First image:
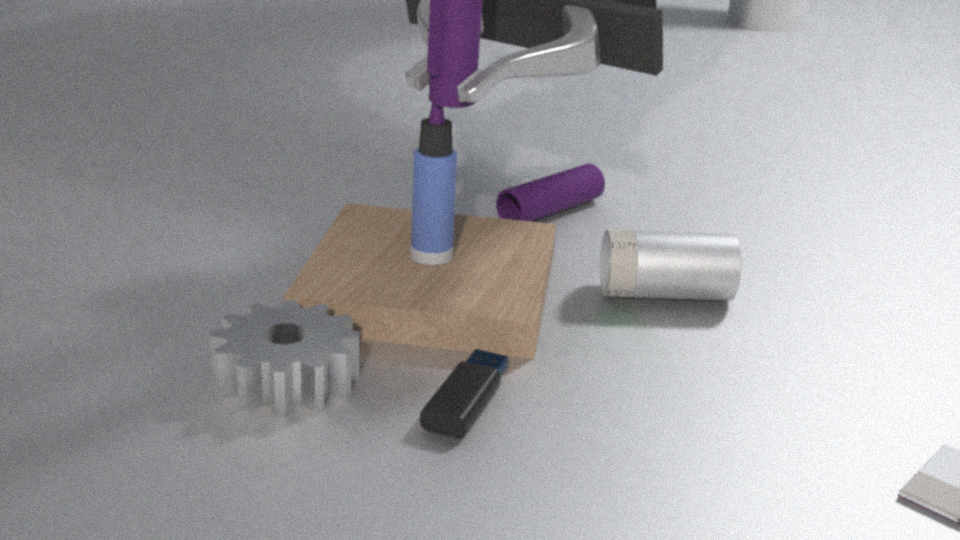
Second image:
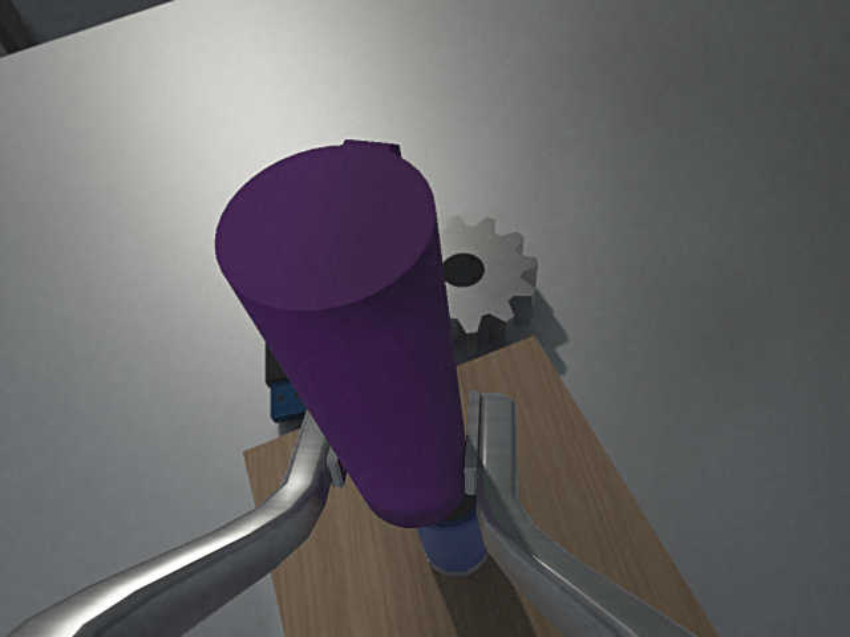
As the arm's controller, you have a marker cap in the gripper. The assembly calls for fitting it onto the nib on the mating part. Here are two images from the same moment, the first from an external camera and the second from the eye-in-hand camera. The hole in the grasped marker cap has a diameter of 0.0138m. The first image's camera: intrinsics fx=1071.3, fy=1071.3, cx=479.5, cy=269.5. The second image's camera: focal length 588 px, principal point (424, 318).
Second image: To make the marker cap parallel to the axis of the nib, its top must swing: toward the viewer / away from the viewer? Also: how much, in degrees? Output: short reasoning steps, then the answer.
If it were straight, the marker cap would be seen about 20° from end-on
It's seen about 21° from end-on
Its top leans 21 - 20 = 1° away from the viewer, so its lower end points toward the viewer
=> 1° toward

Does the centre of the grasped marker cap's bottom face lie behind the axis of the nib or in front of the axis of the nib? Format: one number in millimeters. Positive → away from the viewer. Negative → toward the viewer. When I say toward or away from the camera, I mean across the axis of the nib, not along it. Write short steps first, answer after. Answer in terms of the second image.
The second image: lower end at (414, 472), nib at (439, 449)
The first image: lower end at (452, 100), nib at (437, 101)
Let g be the gap along the axis, d the offset away from the second image's camera, and s the offset to the right in the second image
s ≈ -4.7 mm
In the second image it looks -2.7 mm out along the axis: 0.36 g + 0.93 d + 0.06 s = -2.7
In the first image it looks 0.6 mm out along the axis: 0.96 g - 0.27 d + 0.09 s = 0.6
Solving: g = 0.3 mm, d = -2.7 mm
=> -2.7

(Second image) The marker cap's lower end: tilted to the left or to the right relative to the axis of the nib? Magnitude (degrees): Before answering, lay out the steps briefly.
Lower end at (414, 472)
50 mm back along its center line: (341, 266)
If it were straight, that would be at (352, 270)
The difference has a component of 10.5 px to the left
At about 12.04 px/mm, that's 10.5 / 12.04 = 0.9 mm
Its top leans asin(0.9 / 50) = 1° that way, so its lower end points to the right
=> 1° right
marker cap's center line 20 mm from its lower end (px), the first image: (455, 45)
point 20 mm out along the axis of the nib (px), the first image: (439, 46)
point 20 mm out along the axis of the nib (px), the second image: (429, 392)
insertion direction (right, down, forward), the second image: [0.09, 0.55, 0.83]
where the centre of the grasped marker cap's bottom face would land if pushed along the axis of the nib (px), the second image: (414, 472)
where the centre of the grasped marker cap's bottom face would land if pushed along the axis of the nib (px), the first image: (452, 101)
